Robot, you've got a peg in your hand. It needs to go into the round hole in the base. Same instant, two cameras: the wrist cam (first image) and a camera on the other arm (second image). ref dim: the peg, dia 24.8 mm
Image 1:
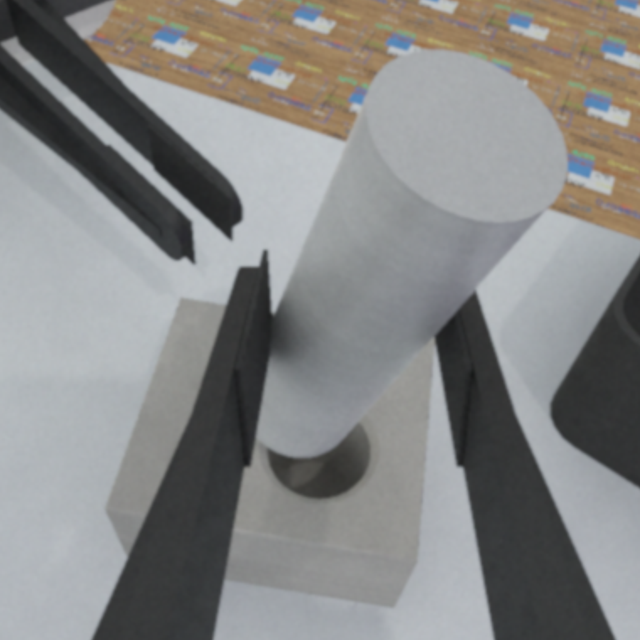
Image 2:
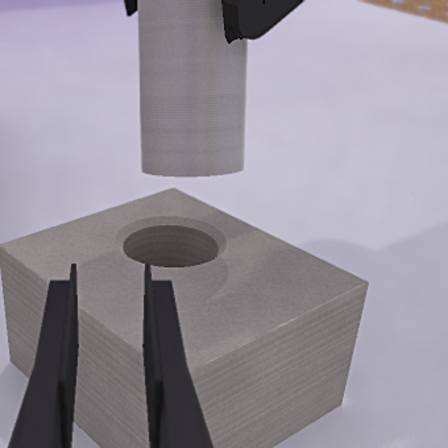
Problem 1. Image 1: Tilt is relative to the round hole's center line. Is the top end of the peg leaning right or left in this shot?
Right.
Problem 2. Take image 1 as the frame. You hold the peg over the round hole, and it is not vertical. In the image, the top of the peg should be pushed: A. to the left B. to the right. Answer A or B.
A
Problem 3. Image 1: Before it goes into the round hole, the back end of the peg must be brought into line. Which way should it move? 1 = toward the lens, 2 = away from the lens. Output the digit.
2
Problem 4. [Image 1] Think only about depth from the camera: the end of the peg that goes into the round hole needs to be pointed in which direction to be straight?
Toward the camera
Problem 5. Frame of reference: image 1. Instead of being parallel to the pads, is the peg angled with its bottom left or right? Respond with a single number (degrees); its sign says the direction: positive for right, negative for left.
-16.3
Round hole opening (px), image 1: (319, 445)
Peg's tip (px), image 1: (299, 401)
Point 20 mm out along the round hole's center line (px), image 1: (324, 404)
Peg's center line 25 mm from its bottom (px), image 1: (328, 355)
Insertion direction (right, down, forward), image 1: [-0.09, 0.61, 0.79]
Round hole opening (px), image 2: (170, 240)
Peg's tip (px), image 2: (192, 169)
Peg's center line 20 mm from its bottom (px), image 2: (192, 81)
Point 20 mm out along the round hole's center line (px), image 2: (174, 167)
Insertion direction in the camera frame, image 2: [0.01, 0.83, 0.55]
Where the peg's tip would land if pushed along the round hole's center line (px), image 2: (187, 246)
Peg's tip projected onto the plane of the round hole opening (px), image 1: (296, 445)
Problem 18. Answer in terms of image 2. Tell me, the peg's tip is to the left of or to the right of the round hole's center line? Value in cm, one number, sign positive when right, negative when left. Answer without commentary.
0.45
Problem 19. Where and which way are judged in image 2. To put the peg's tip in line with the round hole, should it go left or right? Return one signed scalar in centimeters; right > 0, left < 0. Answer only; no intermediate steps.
-0.45
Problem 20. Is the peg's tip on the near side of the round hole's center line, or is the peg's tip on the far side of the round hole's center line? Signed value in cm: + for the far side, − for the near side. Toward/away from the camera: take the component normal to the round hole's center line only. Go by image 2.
-0.34
